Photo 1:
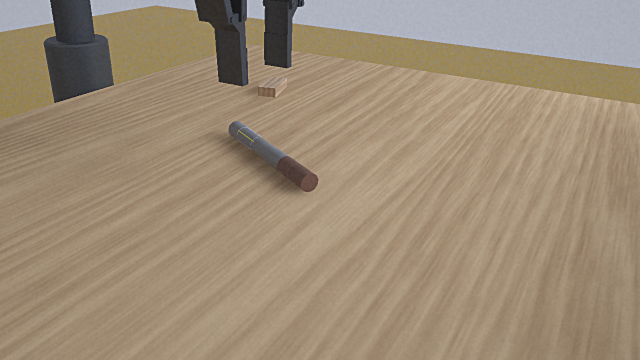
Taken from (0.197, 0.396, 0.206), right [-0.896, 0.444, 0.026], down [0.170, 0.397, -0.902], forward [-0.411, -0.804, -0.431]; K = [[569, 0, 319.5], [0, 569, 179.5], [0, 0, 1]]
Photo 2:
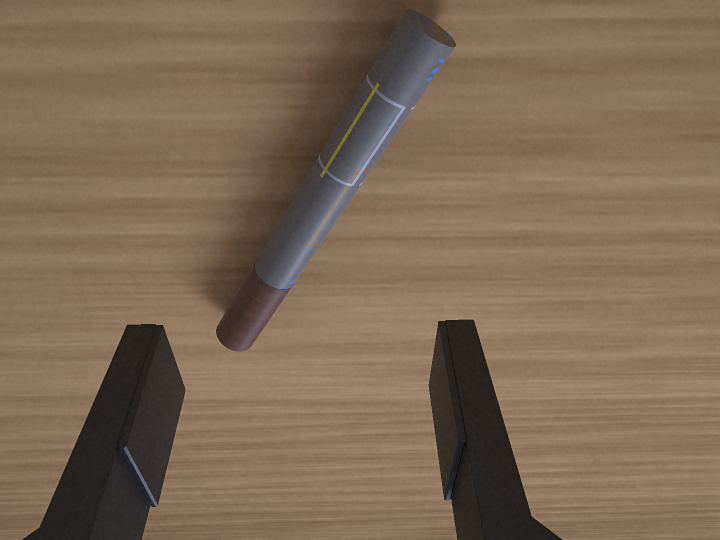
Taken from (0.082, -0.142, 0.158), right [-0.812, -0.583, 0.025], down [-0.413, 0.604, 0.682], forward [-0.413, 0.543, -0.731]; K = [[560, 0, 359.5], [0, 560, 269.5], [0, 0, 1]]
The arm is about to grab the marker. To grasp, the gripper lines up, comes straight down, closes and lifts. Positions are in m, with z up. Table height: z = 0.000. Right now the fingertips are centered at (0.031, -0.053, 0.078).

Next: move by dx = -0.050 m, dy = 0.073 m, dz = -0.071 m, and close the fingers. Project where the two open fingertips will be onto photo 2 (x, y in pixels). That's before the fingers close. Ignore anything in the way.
(252, 355) and (390, 353)

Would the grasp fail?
Yes

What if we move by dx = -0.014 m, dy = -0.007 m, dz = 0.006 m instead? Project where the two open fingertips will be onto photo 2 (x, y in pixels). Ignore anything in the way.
(242, 386) and (504, 382)

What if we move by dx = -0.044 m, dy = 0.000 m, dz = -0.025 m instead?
(335, 341) and (534, 338)

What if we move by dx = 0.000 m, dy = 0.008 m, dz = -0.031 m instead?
(188, 284) and (401, 281)

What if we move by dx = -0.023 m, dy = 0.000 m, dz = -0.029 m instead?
(273, 305) and (481, 303)

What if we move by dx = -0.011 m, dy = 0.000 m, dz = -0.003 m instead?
(222, 364) and (466, 360)

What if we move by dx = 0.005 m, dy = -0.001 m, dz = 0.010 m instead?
(143, 385) and (422, 380)

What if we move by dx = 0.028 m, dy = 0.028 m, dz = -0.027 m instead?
(58, 296) and (276, 294)

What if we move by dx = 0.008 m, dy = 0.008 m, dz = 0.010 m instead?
(117, 401) and (387, 396)
